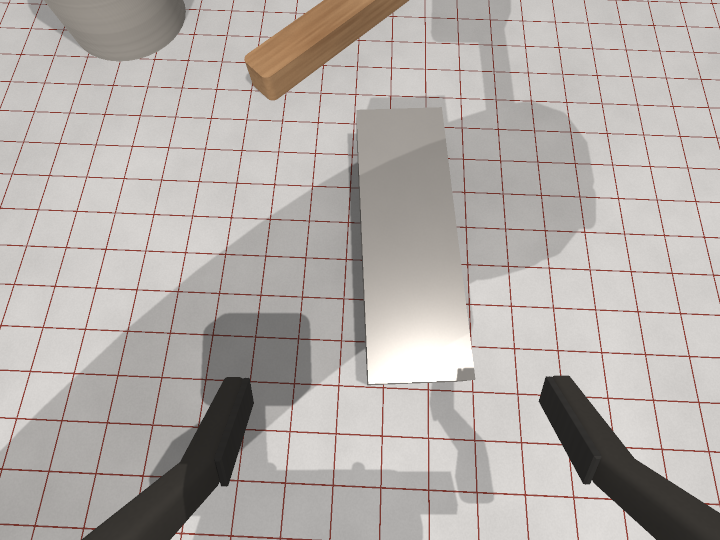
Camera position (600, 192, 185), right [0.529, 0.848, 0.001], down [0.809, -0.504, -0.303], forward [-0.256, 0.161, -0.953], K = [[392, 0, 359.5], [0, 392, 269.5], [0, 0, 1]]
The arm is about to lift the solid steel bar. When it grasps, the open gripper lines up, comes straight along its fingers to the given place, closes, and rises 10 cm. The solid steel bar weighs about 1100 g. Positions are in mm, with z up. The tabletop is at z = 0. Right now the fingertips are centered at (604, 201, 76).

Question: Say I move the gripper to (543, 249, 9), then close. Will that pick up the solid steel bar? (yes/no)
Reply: yes
